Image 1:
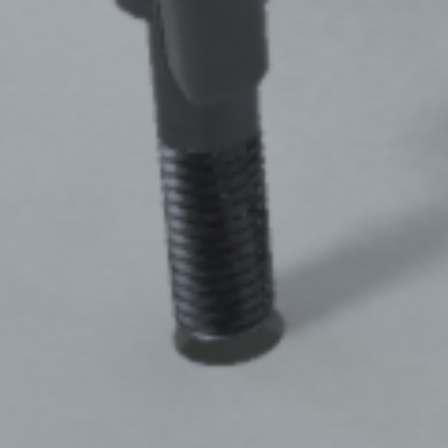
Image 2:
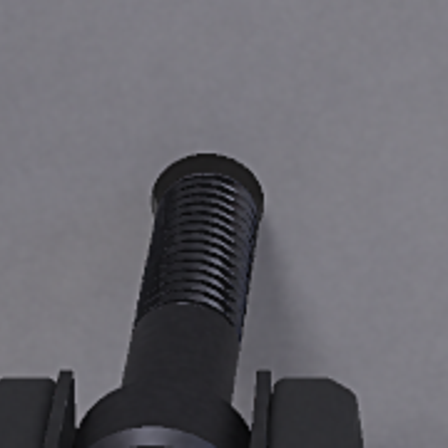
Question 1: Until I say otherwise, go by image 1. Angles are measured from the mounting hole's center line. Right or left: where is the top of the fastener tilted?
right

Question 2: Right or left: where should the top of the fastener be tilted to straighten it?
left

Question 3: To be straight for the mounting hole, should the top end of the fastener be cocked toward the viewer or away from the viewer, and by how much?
Away from the viewer, 2°

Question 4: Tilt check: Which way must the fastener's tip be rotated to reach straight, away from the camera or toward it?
The tip must be rotated 2° toward the camera.

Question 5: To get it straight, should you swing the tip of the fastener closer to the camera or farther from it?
closer
